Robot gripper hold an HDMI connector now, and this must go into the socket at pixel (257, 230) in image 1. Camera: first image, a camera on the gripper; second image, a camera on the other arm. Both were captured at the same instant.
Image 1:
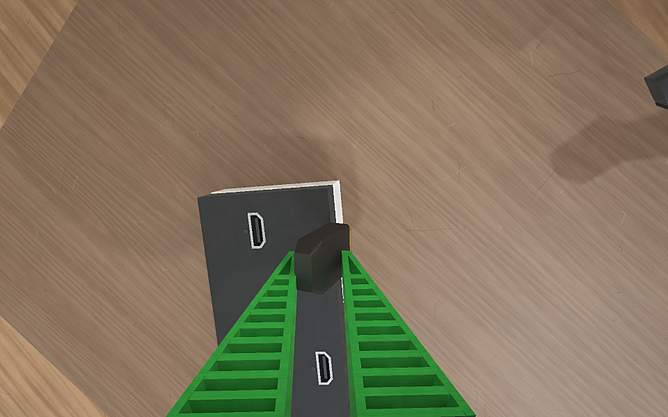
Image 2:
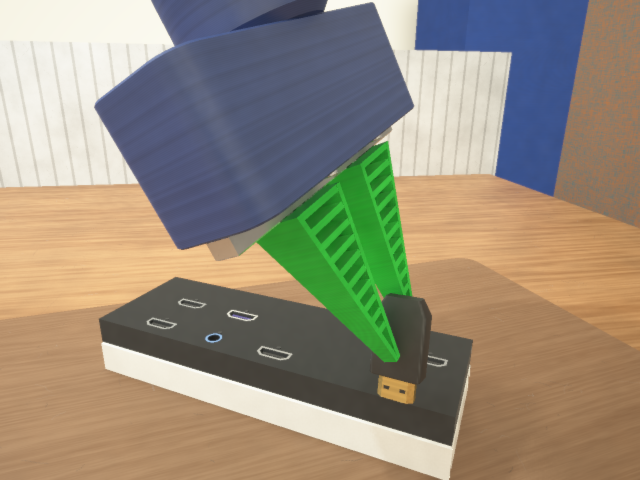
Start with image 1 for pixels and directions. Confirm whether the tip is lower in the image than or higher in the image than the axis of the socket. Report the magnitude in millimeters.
Lower, 1.2 mm
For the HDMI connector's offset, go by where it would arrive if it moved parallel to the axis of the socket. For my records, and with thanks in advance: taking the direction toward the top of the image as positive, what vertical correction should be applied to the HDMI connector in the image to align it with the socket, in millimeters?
+1.2 mm
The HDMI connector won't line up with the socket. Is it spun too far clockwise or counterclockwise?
It's spun 5° too far clockwise.
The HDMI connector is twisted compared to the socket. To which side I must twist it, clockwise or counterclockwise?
Counterclockwise
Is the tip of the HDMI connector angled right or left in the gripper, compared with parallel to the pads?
Right
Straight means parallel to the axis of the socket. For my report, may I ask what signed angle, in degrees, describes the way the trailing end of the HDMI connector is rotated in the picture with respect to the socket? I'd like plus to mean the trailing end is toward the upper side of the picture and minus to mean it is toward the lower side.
-3°
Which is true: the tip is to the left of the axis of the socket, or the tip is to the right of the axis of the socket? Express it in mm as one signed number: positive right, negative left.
+42.0
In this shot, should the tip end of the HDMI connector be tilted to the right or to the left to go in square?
It should be tilted to the left.
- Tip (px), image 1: x=347, y=240
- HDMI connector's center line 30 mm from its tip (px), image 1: x=315, y=263
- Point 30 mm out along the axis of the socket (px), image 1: x=228, y=247
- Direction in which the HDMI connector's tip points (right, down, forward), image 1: [0.41, -0.20, 0.89]
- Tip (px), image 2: x=395, y=398
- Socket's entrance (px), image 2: x=428, y=359
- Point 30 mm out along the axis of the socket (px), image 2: x=434, y=300
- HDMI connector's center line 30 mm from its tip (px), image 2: x=402, y=320
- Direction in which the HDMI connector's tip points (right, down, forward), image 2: [-0.08, 0.99, 0.09]
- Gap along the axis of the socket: 7.2 mm
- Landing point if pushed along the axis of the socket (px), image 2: x=393, y=414
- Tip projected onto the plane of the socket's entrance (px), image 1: x=349, y=236
